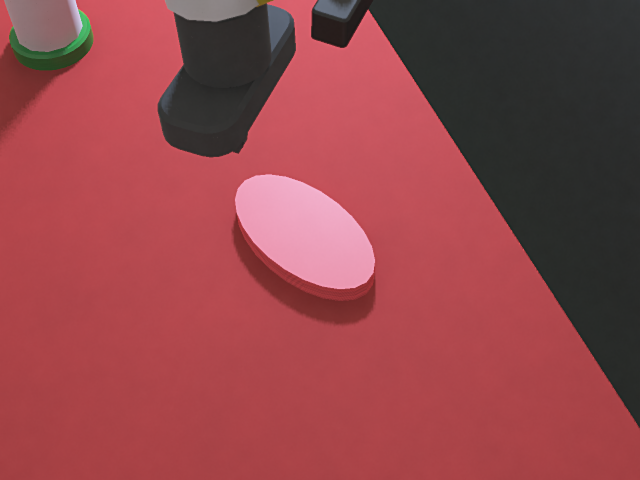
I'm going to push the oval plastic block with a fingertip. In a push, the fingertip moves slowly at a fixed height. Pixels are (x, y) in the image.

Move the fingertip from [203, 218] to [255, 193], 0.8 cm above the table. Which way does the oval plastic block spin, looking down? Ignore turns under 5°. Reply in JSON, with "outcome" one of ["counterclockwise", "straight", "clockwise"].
{"outcome": "clockwise"}
